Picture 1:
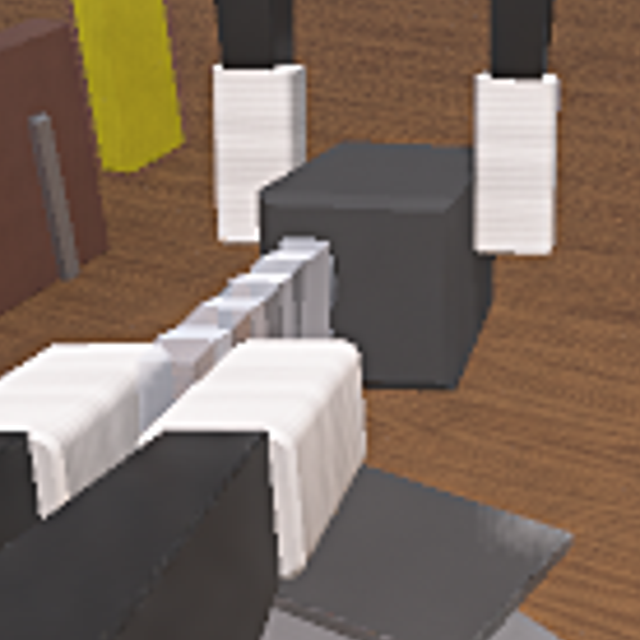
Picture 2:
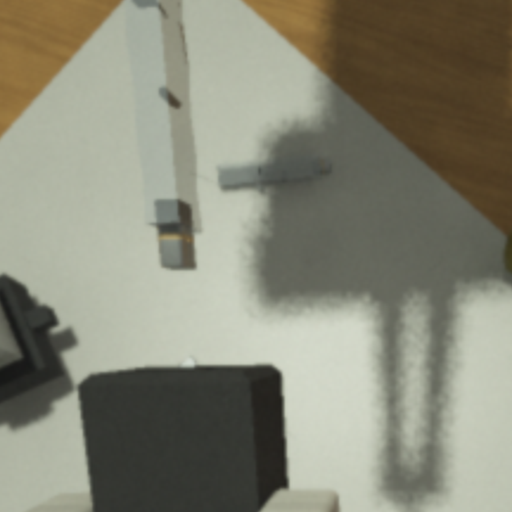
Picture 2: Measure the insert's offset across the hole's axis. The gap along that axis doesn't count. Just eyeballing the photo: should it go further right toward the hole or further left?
It should go further right.
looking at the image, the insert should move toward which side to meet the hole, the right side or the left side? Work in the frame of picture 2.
the right side
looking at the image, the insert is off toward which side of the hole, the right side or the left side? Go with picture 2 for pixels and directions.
the left side
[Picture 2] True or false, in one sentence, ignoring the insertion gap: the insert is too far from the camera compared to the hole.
False, it is not too far from the camera.
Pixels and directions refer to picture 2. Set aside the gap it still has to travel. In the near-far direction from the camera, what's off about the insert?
It's too near the camera.
